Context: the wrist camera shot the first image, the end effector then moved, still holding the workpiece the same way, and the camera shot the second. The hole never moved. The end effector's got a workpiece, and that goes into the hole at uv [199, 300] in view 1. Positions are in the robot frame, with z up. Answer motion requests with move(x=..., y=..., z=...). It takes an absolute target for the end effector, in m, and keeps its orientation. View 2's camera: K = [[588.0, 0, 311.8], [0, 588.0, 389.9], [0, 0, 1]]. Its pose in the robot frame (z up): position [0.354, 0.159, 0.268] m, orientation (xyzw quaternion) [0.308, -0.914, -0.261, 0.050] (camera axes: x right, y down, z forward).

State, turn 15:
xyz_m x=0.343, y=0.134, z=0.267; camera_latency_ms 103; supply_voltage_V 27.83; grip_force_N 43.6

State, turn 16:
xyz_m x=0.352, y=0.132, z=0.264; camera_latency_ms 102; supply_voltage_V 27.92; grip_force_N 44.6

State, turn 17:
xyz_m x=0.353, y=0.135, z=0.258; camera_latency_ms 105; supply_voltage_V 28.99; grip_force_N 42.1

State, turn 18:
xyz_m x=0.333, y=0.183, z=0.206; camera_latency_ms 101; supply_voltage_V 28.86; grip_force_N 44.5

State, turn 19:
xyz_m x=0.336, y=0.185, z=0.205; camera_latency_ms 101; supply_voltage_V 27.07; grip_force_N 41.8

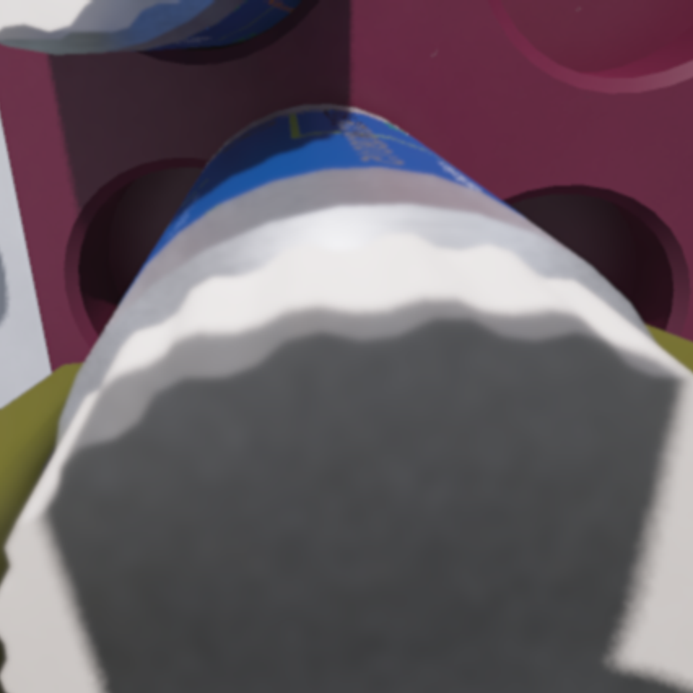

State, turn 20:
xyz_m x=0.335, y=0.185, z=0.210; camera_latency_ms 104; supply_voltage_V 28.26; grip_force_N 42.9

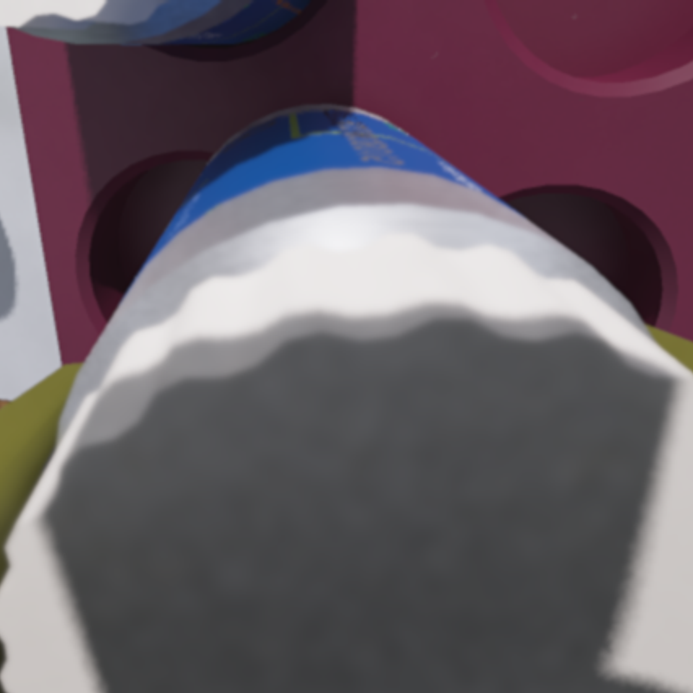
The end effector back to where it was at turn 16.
move(x=0.352, y=0.132, z=0.264)
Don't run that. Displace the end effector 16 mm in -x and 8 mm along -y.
move(x=0.319, y=0.177, z=0.210)
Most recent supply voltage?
28.26 V
